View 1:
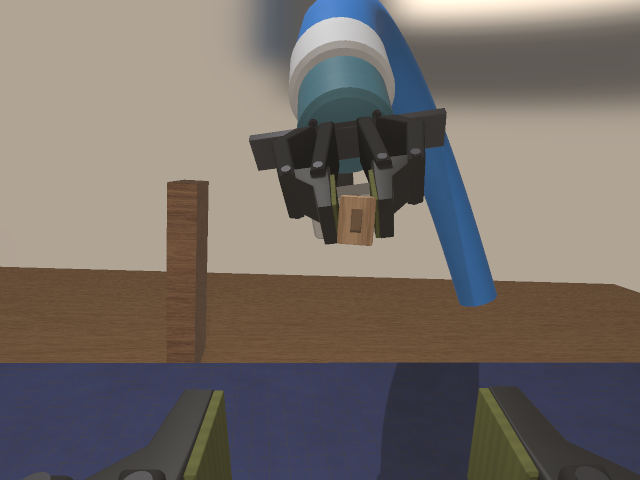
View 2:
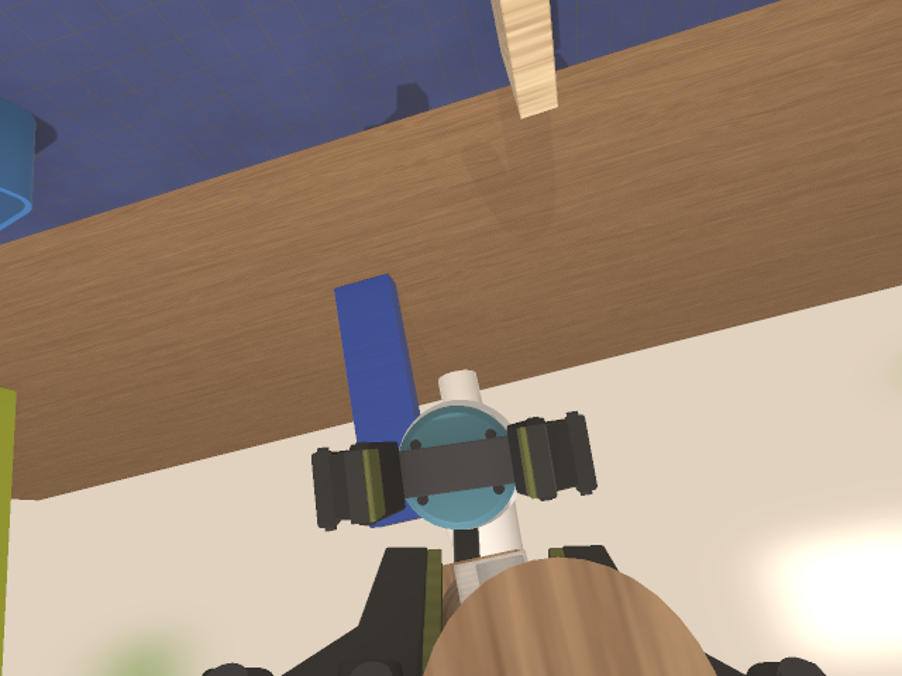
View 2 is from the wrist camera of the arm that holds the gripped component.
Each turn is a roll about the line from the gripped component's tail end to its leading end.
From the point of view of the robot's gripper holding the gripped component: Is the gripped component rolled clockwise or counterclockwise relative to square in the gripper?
counterclockwise

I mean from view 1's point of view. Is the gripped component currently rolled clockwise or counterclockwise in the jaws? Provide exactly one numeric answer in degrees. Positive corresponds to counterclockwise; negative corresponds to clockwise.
-11
